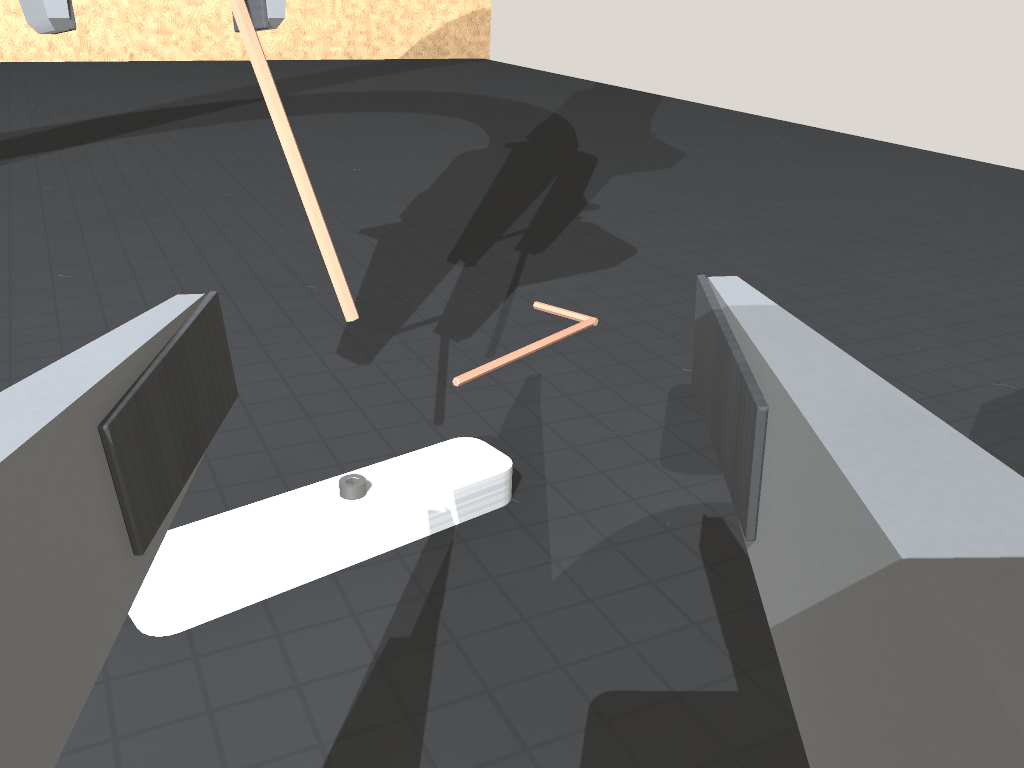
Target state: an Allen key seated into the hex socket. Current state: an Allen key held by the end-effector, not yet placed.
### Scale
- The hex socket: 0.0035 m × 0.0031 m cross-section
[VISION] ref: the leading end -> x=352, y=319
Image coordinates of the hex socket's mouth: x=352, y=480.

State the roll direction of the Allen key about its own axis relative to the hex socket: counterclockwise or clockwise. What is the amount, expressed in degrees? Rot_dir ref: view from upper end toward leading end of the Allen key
Unclear from this view: probably between 20° clockwise and 12° counterclockwise. A closer look or another angle would help.
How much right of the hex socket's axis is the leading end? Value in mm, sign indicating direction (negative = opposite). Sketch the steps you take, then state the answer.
Leading end at x=352, y=319, hex socket at x=352, y=480
Gap along the axis ≈ 42.8 mm
Pushed straight in, it lands at x=359, y=486
Its miss has a component of 7.1 px right
Scale that way ≈ 4.2 px/mm
Offset = 7.1 / 4.2 = 1.7 mm
So: 1.7
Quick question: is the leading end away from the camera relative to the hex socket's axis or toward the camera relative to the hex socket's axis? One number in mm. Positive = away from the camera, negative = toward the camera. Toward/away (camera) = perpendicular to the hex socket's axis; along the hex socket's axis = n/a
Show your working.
Leading end at x=352, y=319, hex socket at x=352, y=480
Gap along the axis ≈ 42.8 mm
Pushed straight in, it lands at x=359, y=486
Its miss has a component of 6.8 px toward the camera
Scale that way ≈ 2.06 px/mm
Offset = 6.8 / 2.06 = 3.3 mm
So: -3.3
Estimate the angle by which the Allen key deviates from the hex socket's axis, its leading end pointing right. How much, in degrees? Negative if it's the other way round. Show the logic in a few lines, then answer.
Leading end at x=352, y=319
50 mm back along its center line: x=270, y=93
If it were straight, that would be at x=343, y=83
The difference has a component of 73.3 px left
At about 5.13 px/mm, that's 73.3 / 5.13 = 14.3 mm
Its upper end leans asin(14.3 / 50) = 17° that way, so its leading end points right
So: 17
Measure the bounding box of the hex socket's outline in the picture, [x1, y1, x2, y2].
[346, 477, 358, 484]
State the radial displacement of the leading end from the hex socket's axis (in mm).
3.7 mm
